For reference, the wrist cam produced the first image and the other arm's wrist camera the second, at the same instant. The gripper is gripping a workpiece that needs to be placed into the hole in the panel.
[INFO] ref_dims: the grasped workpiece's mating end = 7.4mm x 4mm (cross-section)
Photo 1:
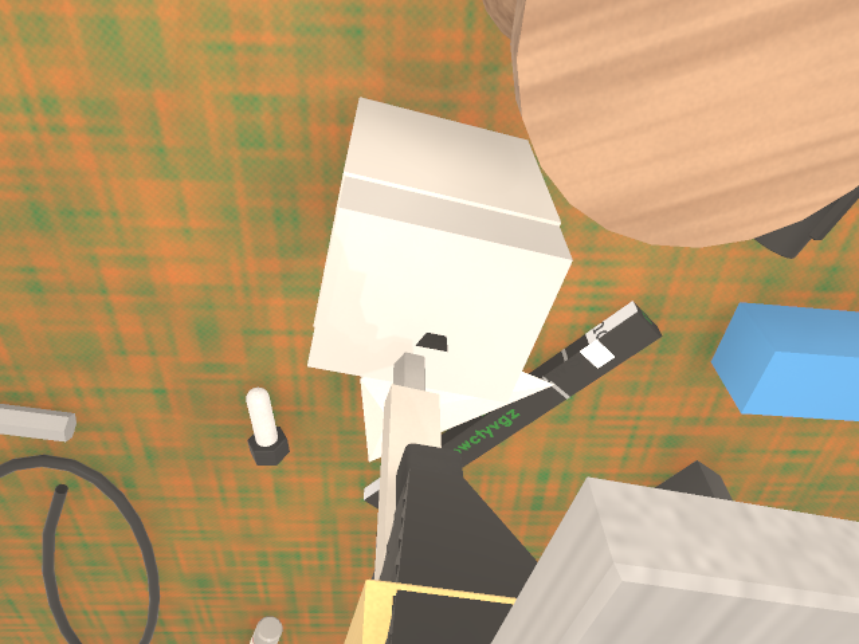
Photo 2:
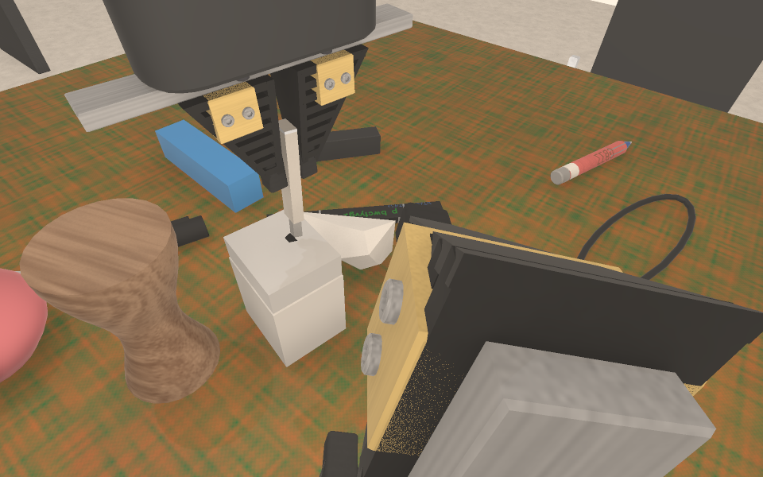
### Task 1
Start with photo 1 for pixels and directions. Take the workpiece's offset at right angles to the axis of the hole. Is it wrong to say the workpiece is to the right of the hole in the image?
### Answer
Yes
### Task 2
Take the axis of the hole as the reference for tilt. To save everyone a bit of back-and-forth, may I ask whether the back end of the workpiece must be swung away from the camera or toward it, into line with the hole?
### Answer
Toward
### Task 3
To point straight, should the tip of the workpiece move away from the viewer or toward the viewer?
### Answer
away
